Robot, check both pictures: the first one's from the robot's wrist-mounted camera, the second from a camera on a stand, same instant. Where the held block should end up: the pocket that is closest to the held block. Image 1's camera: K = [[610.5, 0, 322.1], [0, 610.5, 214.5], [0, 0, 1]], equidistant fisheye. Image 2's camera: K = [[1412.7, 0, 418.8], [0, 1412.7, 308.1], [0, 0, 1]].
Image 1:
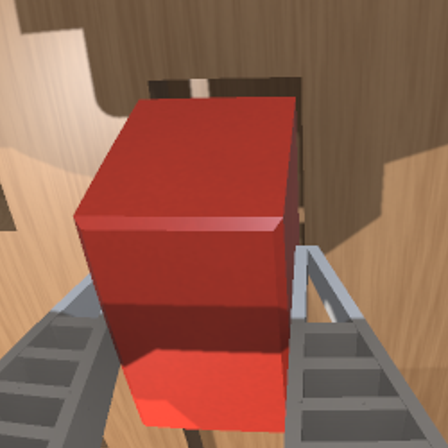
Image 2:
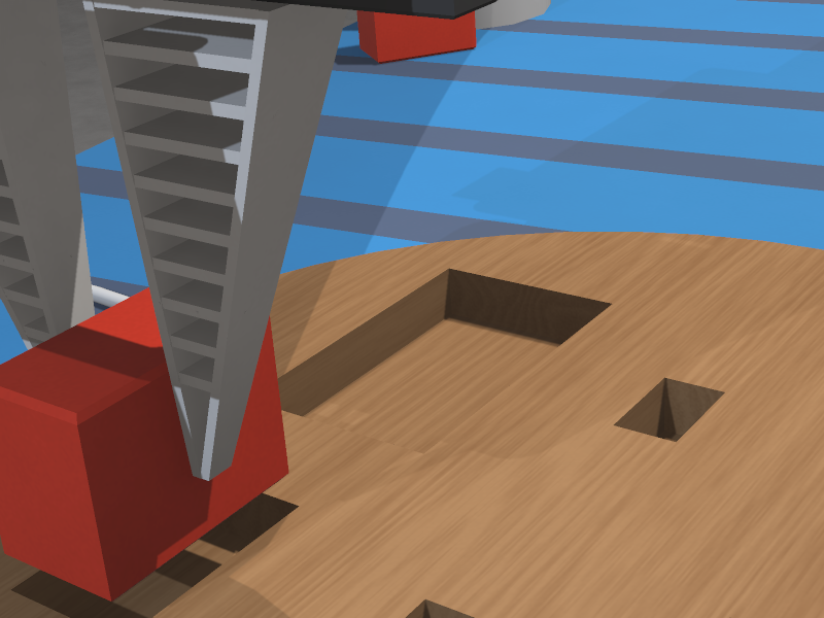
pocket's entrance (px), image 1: [232, 186]
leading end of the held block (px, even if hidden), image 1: [227, 203]
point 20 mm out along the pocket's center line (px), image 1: [213, 276]
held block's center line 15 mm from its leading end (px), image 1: [212, 274]
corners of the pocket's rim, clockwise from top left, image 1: [147, 80], [301, 77], [305, 274], [180, 273]
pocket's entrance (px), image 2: [160, 546]
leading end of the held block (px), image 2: [152, 517]
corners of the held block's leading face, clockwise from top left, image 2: [15, 557], [186, 446], [280, 479], [112, 601]
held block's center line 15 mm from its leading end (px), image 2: [136, 422]
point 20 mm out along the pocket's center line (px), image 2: [137, 421]
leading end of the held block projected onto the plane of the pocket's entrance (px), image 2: [158, 548]
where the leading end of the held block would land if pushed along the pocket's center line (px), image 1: [232, 184]
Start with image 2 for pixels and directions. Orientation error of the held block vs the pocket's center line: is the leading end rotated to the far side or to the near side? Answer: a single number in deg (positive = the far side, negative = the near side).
0
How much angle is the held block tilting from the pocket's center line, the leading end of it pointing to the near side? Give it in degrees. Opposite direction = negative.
0
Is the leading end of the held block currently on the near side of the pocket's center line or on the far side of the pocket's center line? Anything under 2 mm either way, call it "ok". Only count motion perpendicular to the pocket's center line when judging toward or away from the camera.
ok
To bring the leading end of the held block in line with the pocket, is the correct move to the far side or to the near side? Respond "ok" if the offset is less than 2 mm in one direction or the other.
ok
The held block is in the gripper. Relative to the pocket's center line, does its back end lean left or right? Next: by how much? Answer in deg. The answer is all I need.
0°
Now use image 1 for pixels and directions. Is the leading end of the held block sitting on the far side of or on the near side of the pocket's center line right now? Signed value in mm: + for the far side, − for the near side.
-0.4
